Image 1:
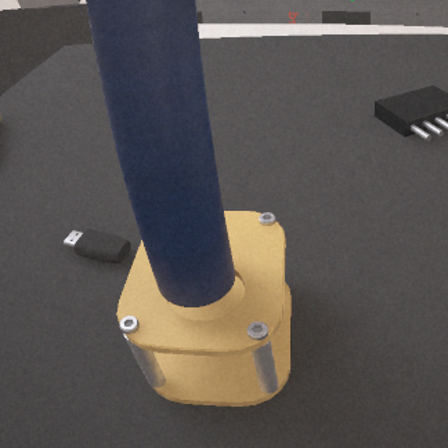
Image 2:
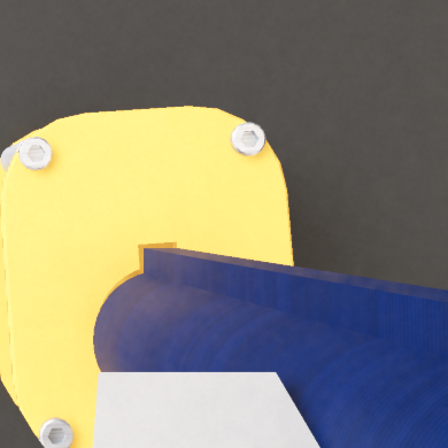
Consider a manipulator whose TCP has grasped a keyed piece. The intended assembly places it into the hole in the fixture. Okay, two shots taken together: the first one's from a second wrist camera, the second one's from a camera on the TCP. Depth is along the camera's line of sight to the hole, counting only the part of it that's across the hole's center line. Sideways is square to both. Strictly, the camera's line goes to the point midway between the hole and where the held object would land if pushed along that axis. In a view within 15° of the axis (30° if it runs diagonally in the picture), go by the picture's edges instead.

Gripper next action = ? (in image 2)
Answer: Turn the keyed piece 4° counterclockwise, as seen from its back end. Shift the keyed piece 0.9 mm toward the top of the picture and 1.2 mm to the far side. Then slide it straight in.
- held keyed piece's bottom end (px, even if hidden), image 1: (196, 280)
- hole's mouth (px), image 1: (205, 290)
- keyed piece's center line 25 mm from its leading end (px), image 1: (177, 201)
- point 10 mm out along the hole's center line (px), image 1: (198, 262)
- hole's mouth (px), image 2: (164, 334)
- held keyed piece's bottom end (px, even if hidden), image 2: (160, 339)
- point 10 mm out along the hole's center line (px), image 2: (182, 342)
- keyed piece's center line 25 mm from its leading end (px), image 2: (211, 364)
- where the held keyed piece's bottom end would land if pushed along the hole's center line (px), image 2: (154, 336)
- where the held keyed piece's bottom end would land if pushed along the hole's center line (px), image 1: (199, 290)
